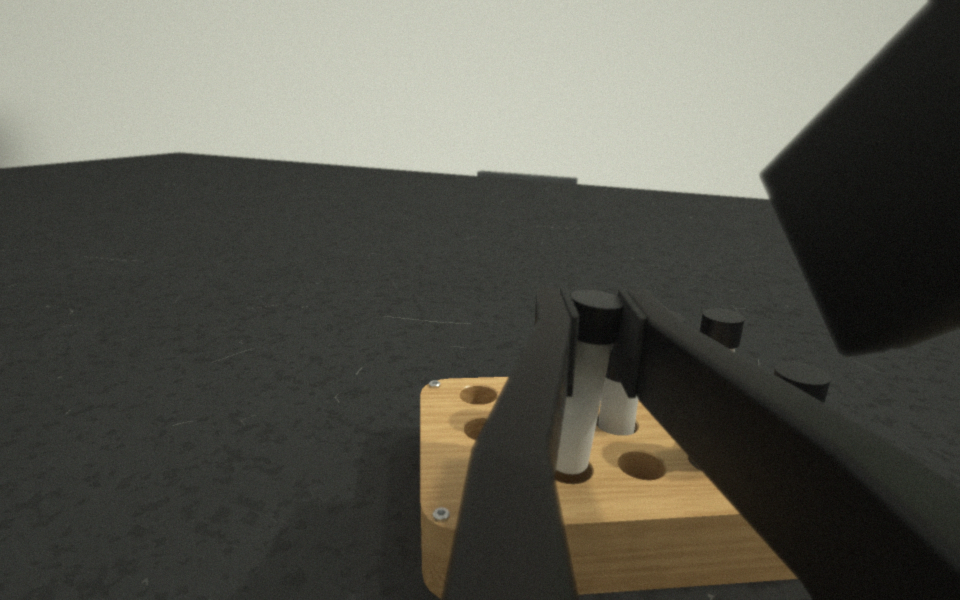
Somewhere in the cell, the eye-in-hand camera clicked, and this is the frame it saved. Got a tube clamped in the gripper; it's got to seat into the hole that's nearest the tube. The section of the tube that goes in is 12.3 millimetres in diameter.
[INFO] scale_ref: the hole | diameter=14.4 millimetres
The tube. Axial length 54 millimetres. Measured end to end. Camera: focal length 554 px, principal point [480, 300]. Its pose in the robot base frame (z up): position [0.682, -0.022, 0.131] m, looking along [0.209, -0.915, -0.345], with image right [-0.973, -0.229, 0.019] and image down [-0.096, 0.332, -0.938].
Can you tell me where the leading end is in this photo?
[567, 462]
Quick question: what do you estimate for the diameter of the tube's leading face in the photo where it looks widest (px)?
37 px
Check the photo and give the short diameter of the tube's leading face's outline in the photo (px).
21 px
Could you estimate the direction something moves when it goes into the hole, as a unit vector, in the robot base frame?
[0.00, 0.00, -1.00]
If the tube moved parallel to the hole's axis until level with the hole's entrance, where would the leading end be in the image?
[567, 464]
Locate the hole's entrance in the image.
[568, 467]
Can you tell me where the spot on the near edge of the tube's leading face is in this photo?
[566, 473]
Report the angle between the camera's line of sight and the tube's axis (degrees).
55°
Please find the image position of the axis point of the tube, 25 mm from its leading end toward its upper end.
[580, 391]
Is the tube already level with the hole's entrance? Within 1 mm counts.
Yes
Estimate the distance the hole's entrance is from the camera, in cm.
17.9 cm
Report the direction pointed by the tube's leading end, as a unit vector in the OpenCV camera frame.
[-0.10, 0.94, 0.34]
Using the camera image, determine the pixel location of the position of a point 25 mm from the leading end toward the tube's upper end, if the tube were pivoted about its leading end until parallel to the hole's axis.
[573, 391]
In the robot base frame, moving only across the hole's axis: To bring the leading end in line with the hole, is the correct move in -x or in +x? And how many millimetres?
-x, 0.4 mm
